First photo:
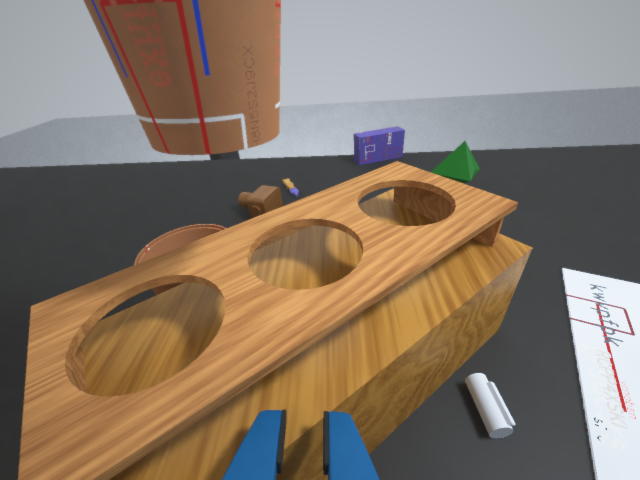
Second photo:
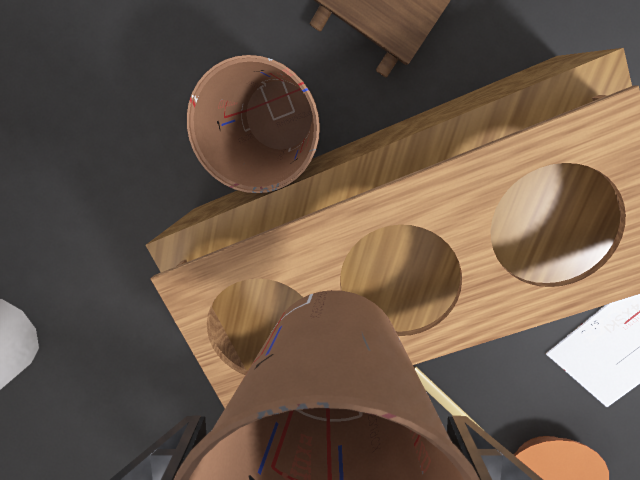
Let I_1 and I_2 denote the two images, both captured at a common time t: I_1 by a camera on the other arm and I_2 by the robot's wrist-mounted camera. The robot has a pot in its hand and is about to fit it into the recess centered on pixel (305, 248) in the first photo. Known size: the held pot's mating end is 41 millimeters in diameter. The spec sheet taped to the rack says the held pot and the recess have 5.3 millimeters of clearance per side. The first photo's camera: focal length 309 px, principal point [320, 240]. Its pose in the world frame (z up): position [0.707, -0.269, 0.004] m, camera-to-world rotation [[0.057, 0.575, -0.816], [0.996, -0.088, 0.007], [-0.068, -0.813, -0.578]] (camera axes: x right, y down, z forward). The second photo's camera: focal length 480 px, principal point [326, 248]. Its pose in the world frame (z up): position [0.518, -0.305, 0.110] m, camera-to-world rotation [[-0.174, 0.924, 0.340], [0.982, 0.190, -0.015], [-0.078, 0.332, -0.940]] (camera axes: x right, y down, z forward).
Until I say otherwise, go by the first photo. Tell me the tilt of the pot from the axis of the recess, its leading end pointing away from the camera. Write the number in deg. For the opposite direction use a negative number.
-2
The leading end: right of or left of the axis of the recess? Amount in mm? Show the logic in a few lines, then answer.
Leading end at [217, 136], recess at [305, 248]
Gap along the axis ≈ 53.9 mm
Pushed straight in, it lands at [250, 260]
Its miss has a component of 56.5 px left
Scale that way ≈ 2.28 px/mm
Offset = 56.5 / 2.28 = 24.8 mm
So: 24.8 mm left
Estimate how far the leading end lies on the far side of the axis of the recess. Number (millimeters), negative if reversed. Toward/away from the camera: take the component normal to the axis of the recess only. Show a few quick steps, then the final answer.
The first photo: leading end at [217, 136], recess at [305, 248]
The second photo: leading end at [334, 348], recess at [400, 282]
Let g be the gap along the axis, d the offset away from the first photo's camera, and s the offset to the right in the first photo
s ≈ -24.7 mm
In the first photo it looks 40.9 mm out along the axis: 0.8 g + 0.59 d + 0.07 s = 40.9
In the second photo it looks 17.9 mm out along the axis: 0.4 g - 0.89 d + 0.19 s = 17.9
Solving: g = 54.1 mm, d = -1.1 mm
So: -1.1
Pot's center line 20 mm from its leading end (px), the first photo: [203, 67]
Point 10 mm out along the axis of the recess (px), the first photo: [303, 230]
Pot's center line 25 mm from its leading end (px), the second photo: [332, 393]
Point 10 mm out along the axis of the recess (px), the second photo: [401, 292]
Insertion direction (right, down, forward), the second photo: [0.08, -0.33, 0.94]
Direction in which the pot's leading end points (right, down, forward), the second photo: [0.04, -0.30, 0.95]
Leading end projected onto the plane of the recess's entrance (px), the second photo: [342, 282]
